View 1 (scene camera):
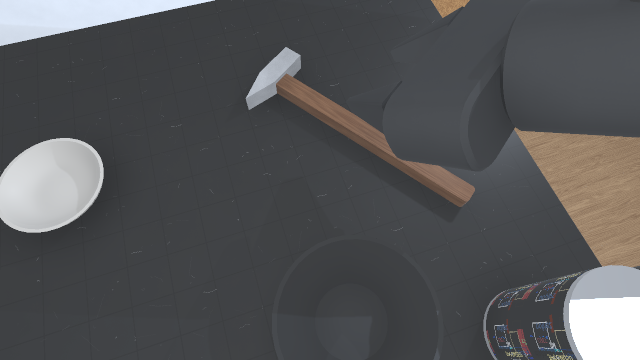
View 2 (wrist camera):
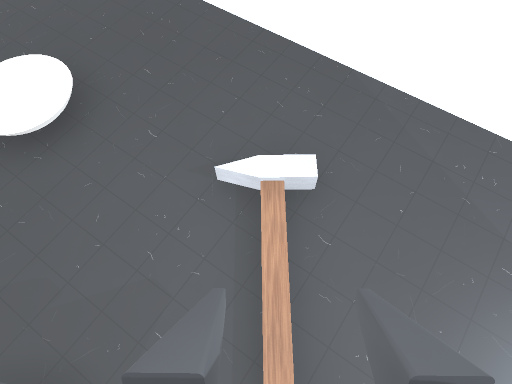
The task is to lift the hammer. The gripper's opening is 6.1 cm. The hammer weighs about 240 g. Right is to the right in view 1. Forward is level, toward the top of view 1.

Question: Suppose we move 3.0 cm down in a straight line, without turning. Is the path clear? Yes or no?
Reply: Yes
